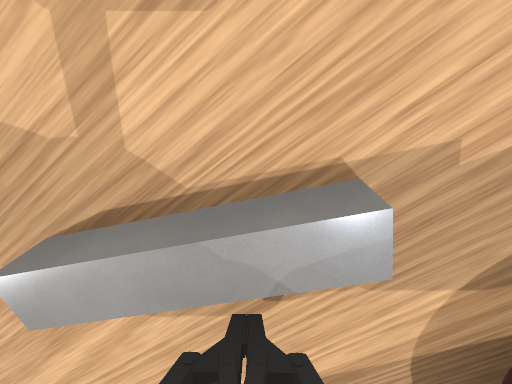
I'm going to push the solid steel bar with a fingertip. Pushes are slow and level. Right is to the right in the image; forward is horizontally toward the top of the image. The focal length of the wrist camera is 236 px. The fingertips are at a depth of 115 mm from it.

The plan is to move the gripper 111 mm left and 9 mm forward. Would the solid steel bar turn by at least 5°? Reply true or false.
false
